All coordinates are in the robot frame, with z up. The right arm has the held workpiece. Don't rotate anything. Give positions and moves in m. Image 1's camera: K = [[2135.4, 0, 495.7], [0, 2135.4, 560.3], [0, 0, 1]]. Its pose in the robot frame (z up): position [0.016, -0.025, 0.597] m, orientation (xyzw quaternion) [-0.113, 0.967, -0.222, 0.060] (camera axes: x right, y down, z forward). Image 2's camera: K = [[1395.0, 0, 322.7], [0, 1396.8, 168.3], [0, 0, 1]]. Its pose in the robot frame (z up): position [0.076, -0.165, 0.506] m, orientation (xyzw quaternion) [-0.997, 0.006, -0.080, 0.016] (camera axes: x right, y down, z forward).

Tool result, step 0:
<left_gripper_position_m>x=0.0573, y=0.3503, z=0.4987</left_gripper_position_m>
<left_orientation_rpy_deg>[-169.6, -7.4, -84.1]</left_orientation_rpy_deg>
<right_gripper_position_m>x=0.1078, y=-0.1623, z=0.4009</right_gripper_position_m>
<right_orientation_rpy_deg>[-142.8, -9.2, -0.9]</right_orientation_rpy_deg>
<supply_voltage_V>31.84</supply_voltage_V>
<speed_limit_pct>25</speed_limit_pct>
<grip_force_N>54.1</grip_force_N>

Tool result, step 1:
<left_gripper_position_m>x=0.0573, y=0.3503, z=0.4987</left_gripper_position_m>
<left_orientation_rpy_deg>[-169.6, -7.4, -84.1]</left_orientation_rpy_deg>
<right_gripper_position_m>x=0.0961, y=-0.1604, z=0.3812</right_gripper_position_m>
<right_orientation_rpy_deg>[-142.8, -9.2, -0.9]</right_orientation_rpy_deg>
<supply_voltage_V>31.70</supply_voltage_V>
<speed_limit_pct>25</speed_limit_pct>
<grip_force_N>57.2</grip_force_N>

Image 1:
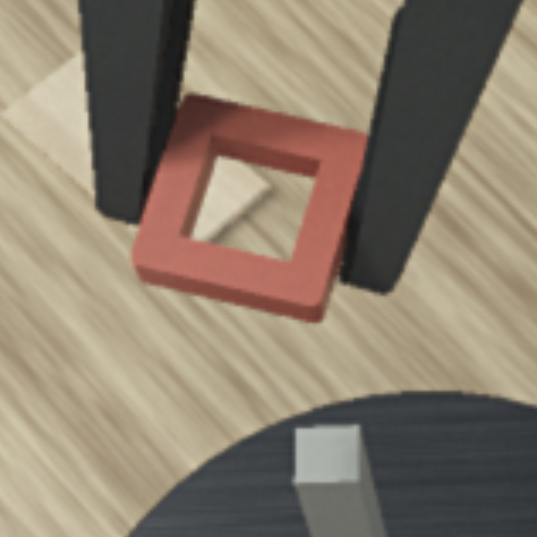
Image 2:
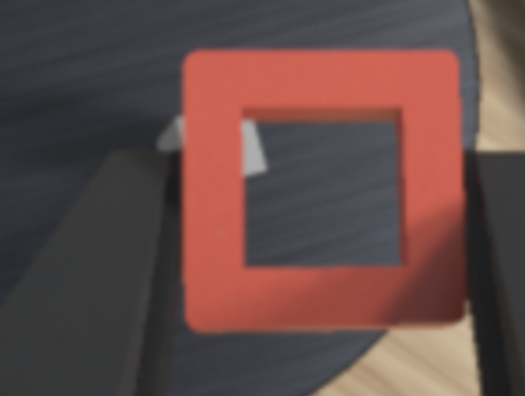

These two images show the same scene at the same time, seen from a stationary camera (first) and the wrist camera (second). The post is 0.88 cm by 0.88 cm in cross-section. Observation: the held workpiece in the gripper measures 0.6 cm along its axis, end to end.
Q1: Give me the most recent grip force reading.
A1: 57.2 N
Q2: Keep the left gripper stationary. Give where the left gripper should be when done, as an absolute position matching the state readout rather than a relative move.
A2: x=0.0573, y=0.3503, z=0.4987
